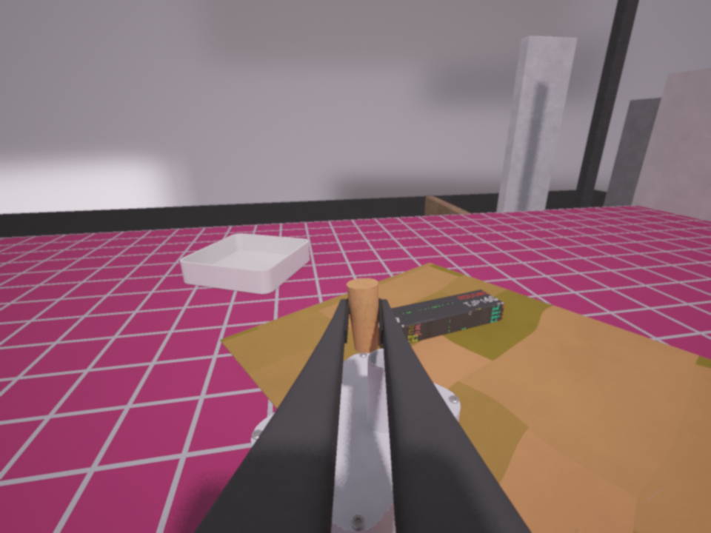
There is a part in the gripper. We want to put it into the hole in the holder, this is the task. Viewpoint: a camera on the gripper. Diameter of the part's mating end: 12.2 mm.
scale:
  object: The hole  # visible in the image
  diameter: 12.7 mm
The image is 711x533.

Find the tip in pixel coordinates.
(366, 346)

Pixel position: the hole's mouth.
(384, 358)

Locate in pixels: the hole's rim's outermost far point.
(384, 350)

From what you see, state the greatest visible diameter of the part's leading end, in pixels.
23 px

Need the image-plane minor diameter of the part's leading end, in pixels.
12 px

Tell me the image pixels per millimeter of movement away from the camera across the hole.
1.4

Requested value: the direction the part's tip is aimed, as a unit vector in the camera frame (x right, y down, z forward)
[0.06, 0.96, 0.28]

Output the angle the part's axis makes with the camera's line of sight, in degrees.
60°

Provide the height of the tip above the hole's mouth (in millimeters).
8.0 mm

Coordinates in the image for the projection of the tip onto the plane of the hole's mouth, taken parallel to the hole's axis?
(366, 362)

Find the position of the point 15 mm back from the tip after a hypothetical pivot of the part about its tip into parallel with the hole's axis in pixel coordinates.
(366, 316)

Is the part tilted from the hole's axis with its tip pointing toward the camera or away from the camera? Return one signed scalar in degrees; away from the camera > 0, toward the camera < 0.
-4

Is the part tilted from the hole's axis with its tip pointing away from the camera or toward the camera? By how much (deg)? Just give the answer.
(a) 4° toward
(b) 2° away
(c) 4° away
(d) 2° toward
a

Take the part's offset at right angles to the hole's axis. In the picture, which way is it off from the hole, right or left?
left

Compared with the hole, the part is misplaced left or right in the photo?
Left

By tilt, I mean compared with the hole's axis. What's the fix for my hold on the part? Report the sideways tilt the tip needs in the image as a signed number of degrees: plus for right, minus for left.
-3°

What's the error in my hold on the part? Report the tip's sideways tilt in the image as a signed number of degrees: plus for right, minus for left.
3°

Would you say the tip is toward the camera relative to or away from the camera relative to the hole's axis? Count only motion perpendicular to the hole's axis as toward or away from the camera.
toward
